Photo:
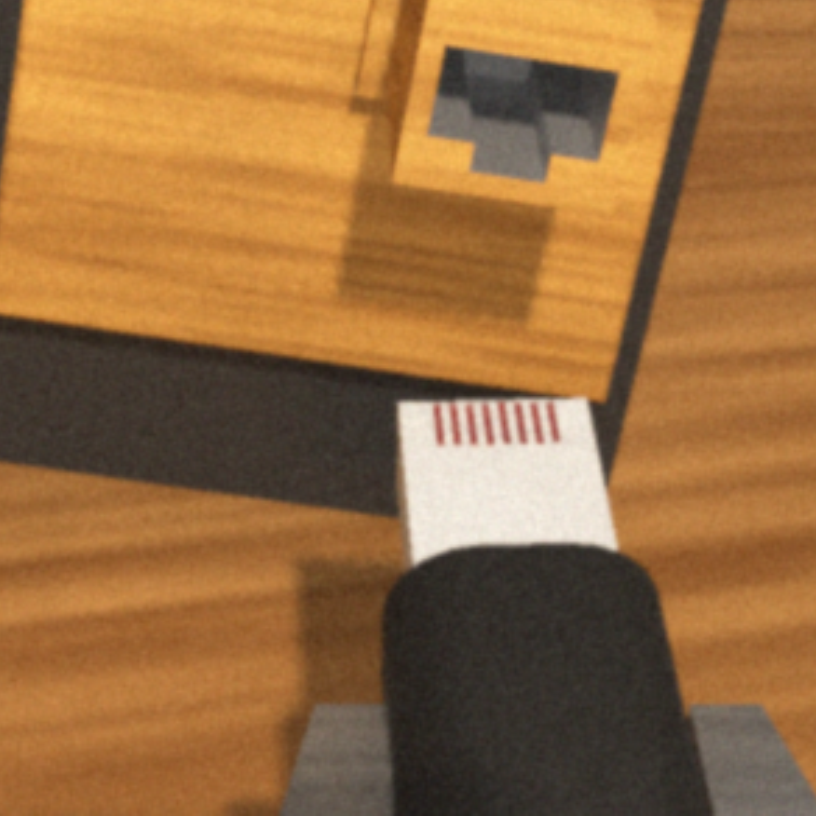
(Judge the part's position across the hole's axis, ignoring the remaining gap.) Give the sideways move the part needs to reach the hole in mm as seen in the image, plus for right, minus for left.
+5.1 mm
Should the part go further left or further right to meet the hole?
right
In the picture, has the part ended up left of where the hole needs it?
Yes
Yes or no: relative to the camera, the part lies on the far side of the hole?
Yes
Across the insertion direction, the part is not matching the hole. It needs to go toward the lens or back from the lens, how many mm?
Toward the lens, 14.2 mm.
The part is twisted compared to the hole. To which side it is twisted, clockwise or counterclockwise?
Counterclockwise
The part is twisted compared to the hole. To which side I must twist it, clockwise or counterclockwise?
Clockwise
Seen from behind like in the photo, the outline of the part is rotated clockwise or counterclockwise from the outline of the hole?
counterclockwise
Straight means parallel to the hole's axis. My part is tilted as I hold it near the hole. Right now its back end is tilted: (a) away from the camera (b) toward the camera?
a
